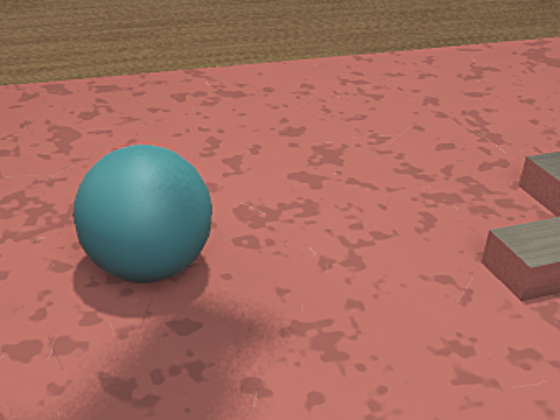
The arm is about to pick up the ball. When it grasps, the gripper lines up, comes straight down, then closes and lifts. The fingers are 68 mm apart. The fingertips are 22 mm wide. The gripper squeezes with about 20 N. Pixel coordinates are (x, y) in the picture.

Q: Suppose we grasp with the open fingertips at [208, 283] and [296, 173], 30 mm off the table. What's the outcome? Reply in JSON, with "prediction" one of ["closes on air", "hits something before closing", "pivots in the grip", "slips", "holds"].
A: {"prediction": "closes on air"}
